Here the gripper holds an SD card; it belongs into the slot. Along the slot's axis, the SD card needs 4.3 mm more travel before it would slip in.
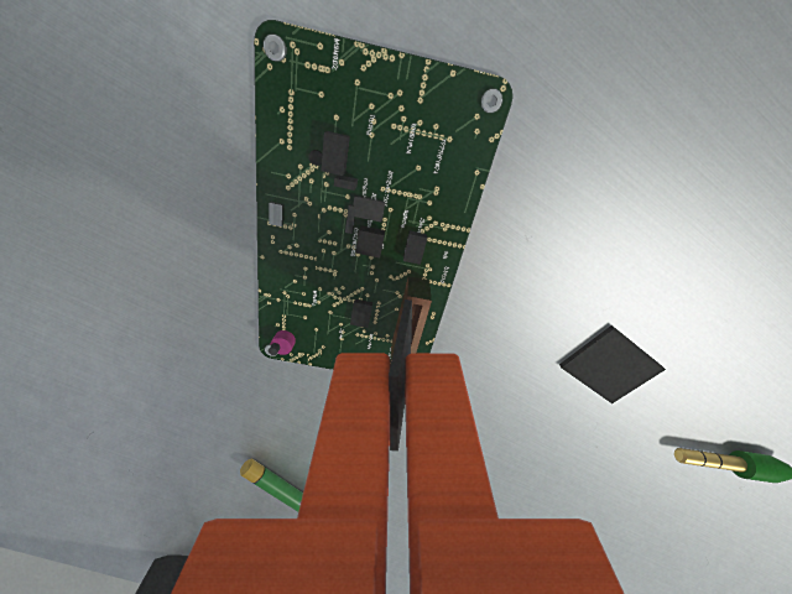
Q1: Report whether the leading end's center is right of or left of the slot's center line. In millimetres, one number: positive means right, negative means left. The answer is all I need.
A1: -0.4
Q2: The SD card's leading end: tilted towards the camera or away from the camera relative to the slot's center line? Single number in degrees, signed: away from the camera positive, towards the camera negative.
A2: 1
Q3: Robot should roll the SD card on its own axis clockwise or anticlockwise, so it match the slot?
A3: clockwise
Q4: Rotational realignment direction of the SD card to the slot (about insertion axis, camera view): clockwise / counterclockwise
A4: clockwise
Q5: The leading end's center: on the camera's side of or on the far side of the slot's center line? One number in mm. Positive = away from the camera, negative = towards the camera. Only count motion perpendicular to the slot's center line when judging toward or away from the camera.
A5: -4.3
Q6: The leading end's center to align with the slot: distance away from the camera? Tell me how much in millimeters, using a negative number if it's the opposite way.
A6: 4.3
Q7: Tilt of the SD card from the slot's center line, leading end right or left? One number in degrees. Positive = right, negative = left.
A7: 5
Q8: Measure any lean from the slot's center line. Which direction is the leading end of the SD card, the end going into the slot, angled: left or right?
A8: right
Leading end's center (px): [408, 333]
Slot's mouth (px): [409, 336]
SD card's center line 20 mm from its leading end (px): [400, 379]
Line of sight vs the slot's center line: 36 degrees
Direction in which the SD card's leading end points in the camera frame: [0.13, -0.50, 0.86]
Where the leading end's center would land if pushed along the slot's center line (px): [408, 325]
